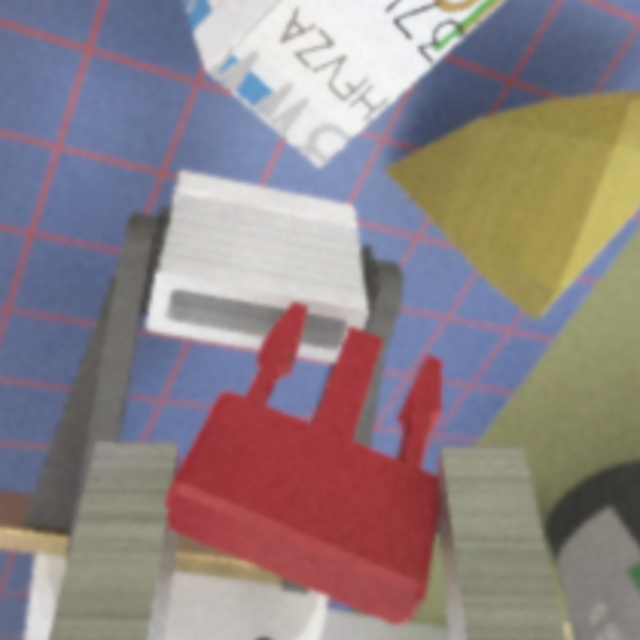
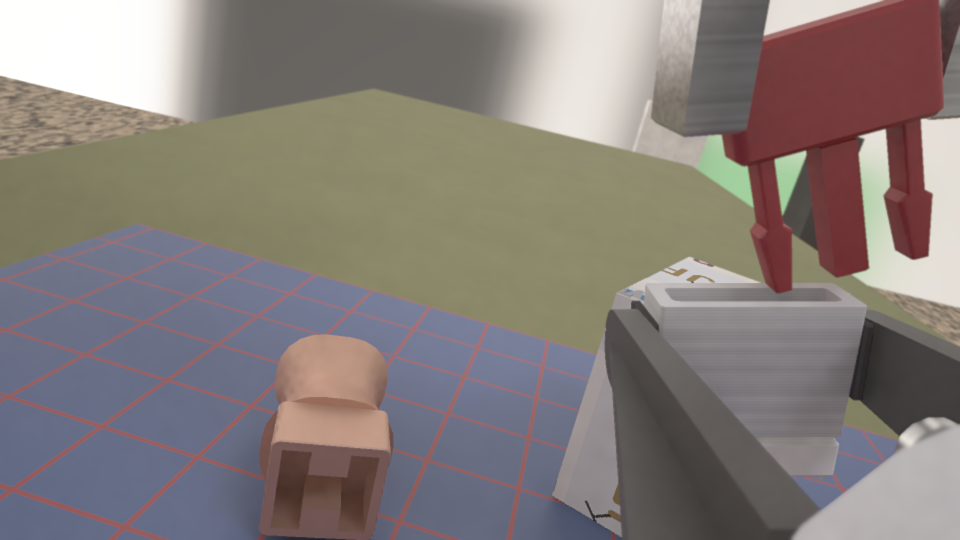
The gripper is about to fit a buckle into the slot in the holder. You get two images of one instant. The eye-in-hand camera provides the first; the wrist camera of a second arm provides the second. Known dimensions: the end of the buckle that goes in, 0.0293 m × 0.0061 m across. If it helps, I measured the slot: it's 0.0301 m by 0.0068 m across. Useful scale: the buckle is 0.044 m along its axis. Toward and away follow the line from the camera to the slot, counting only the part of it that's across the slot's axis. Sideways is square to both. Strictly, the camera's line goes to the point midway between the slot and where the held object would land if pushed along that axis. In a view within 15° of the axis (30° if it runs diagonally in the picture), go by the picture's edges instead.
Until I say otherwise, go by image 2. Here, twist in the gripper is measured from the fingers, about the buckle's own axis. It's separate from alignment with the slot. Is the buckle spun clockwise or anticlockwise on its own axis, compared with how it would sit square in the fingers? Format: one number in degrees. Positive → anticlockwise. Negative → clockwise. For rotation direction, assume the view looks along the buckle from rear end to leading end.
-16
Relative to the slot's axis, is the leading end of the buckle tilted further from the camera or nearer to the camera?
Further
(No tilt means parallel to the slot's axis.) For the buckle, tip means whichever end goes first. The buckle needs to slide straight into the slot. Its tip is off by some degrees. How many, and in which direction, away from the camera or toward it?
9 degrees, away from the camera.
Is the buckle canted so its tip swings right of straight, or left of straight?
Right
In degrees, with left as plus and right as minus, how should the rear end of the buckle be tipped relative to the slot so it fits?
-14°
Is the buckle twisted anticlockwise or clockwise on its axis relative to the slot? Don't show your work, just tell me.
Clockwise
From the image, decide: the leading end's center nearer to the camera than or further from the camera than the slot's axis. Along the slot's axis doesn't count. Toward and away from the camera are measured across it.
Further
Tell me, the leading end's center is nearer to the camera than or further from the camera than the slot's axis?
Further
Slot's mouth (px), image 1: [257, 320]
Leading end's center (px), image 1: [361, 343]
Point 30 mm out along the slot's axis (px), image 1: [251, 459]
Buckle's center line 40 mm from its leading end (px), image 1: [296, 537]
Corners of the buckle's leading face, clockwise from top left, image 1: [292, 299], [443, 360], [430, 386], [283, 326]
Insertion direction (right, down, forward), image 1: [-0.02, -0.55, 0.83]
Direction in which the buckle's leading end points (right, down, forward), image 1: [0.26, -0.50, 0.83]
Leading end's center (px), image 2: [844, 269]
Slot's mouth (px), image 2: [751, 294]
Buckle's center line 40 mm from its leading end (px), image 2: [820, 45]
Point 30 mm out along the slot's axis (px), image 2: [775, 124]
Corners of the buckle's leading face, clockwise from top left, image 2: [764, 281], [909, 245], [930, 256], [776, 294]
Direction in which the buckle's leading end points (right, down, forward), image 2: [0.28, 0.90, 0.33]
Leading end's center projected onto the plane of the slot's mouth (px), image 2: [840, 289]
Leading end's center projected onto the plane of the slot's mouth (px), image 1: [360, 328]
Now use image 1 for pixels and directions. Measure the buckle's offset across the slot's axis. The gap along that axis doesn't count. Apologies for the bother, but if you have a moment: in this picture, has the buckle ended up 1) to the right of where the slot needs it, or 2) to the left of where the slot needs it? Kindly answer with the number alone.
1
